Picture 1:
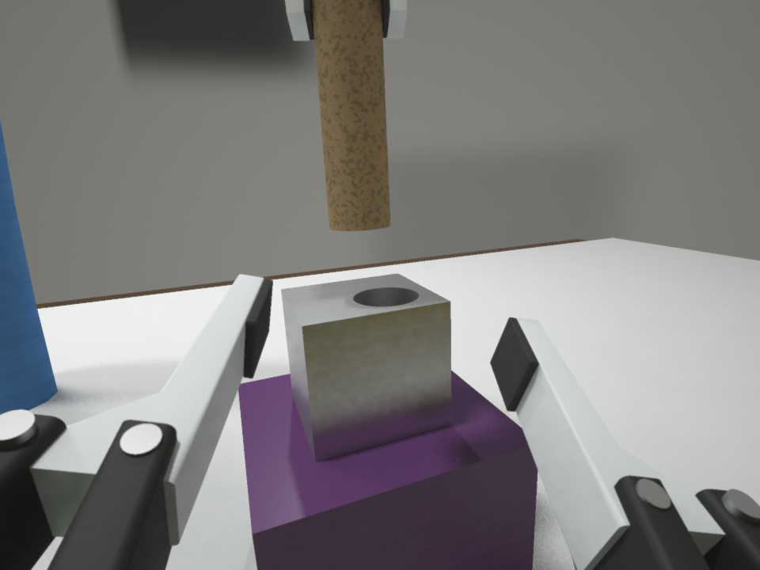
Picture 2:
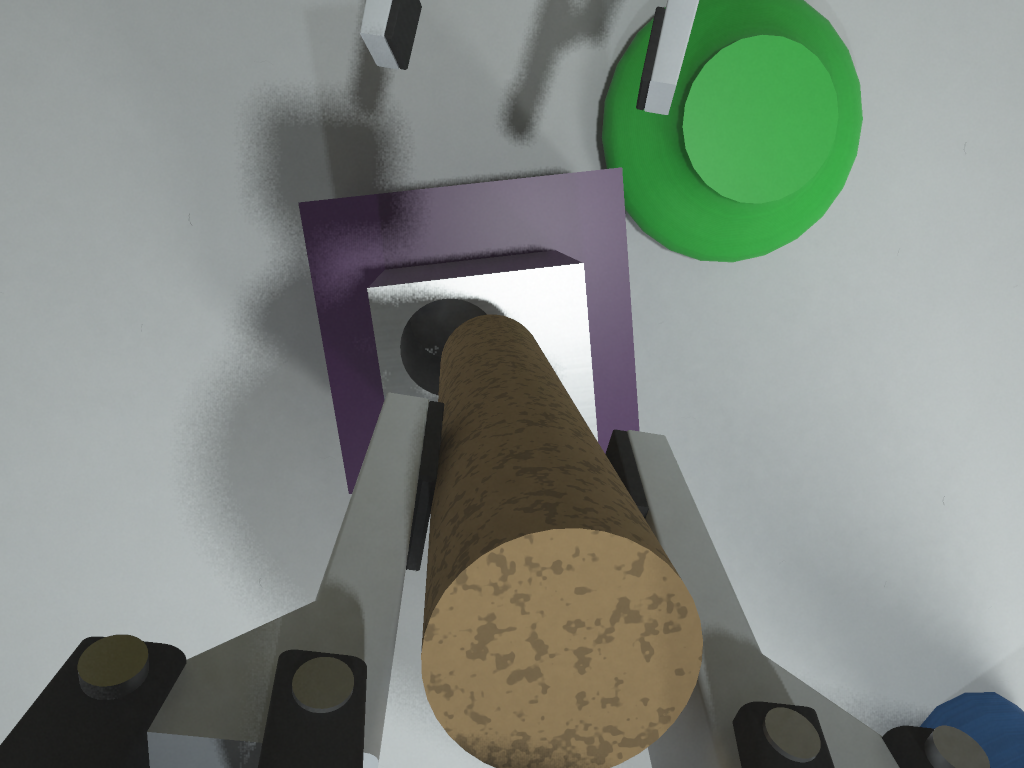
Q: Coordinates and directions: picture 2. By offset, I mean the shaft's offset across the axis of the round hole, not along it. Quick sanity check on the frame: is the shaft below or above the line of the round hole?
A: Above
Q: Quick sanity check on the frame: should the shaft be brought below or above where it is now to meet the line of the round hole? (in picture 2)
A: Below
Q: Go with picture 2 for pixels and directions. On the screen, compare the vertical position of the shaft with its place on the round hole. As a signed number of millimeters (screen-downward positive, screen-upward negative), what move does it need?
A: +1.9 mm
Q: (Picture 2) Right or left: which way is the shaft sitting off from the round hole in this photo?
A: right
